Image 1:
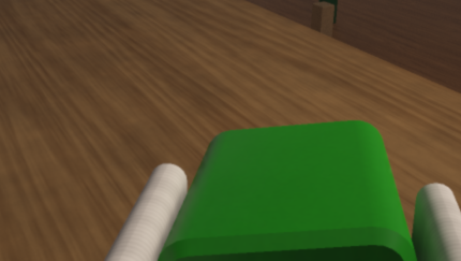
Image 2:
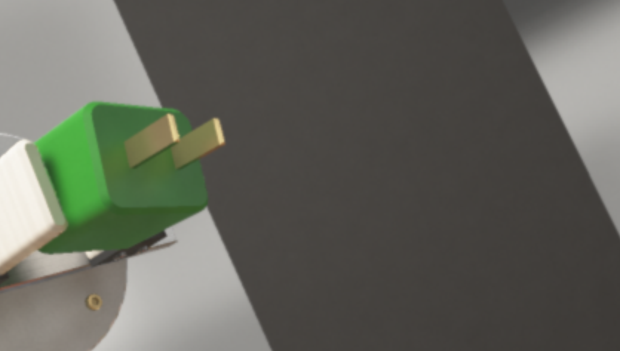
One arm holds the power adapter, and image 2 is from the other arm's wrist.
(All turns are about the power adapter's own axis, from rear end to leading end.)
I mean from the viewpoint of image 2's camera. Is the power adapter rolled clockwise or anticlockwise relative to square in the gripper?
Clockwise
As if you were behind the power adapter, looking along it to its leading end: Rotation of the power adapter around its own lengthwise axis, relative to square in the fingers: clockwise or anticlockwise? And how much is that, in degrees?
Anticlockwise, 9°
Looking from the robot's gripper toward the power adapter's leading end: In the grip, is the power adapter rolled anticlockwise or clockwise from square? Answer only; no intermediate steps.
Anticlockwise
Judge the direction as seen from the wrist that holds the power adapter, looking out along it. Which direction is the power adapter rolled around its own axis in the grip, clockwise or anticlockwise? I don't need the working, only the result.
Anticlockwise
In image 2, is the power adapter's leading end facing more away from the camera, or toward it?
Toward
